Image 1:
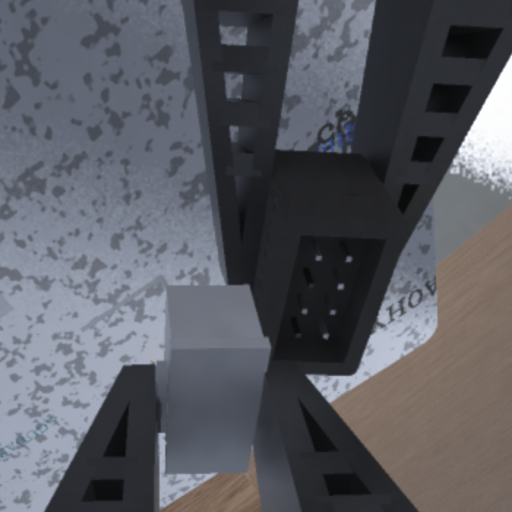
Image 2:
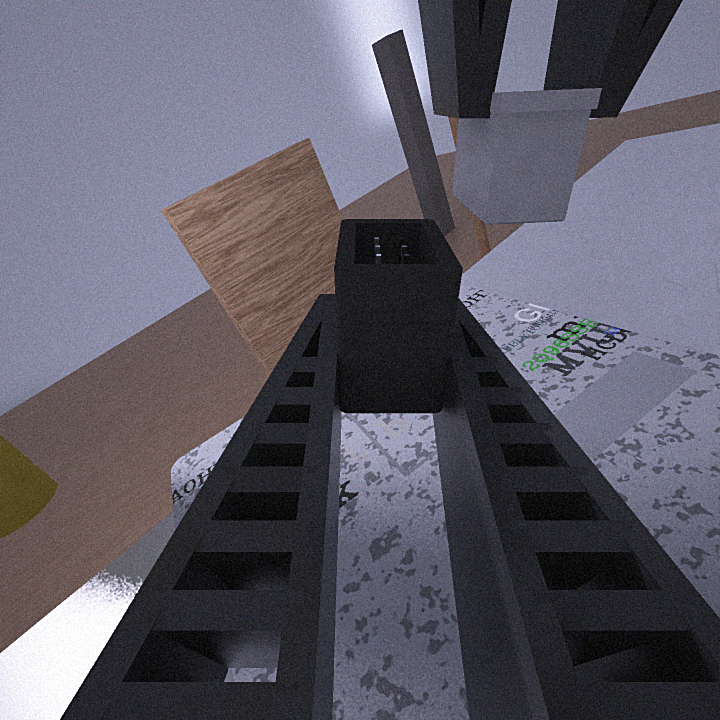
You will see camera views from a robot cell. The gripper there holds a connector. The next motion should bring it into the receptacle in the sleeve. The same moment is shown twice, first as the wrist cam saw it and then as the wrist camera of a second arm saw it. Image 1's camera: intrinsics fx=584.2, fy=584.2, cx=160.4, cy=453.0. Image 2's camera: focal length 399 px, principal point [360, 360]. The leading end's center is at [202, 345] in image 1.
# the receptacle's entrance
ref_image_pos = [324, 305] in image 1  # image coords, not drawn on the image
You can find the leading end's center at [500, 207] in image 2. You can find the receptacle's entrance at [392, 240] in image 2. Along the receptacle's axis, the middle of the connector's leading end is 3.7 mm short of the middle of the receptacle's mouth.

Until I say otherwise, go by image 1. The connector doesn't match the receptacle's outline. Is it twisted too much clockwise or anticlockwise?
anticlockwise
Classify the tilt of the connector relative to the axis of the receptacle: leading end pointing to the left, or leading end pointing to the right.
Left
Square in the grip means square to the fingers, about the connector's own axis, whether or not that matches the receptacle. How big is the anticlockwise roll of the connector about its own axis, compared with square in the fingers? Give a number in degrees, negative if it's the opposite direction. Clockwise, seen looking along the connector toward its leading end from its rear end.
-3
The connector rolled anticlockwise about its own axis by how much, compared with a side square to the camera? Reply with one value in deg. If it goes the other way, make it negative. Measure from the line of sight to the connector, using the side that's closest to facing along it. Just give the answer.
-11
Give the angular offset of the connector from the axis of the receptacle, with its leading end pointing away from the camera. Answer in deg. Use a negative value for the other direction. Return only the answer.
-1
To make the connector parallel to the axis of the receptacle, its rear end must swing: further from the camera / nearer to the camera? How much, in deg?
1° nearer
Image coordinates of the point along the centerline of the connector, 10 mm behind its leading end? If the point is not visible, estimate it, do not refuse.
[209, 391]
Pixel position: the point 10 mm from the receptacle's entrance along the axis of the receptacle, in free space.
[339, 346]
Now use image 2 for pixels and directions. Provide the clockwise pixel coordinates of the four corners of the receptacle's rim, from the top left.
[355, 222], [421, 222], [441, 264], [354, 264]
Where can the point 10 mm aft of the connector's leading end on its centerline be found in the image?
[511, 134]
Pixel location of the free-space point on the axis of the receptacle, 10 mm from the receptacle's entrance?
[395, 167]
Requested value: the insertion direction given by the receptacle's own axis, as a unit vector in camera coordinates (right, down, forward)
[0.00, 0.83, 0.55]
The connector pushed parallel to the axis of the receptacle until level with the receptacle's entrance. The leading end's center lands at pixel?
[496, 230]
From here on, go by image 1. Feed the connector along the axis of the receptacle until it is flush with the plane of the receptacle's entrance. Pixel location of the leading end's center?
[200, 331]
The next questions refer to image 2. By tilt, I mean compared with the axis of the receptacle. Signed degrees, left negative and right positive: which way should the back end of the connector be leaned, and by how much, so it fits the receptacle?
+2°
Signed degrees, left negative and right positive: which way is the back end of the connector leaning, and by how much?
-2°
